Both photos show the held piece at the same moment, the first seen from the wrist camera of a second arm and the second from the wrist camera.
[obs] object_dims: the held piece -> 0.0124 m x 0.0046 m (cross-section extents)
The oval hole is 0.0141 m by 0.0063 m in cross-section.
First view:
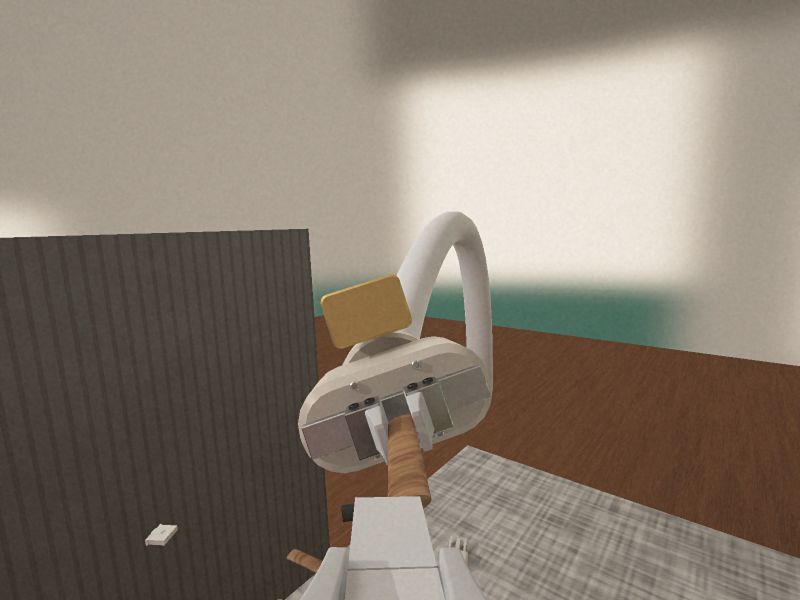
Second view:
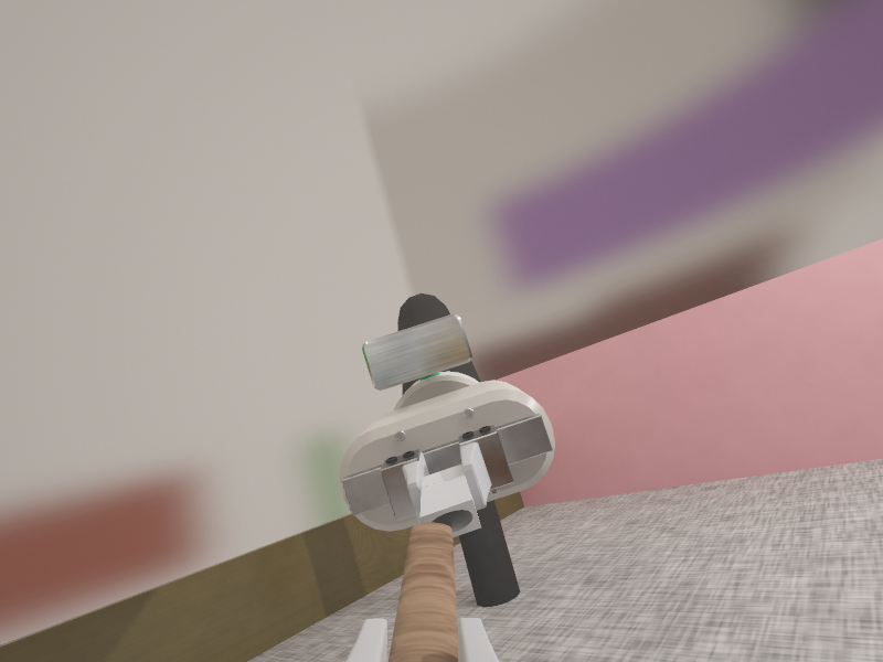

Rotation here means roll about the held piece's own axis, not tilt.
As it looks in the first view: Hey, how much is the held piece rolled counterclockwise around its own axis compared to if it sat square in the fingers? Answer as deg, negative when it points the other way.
0
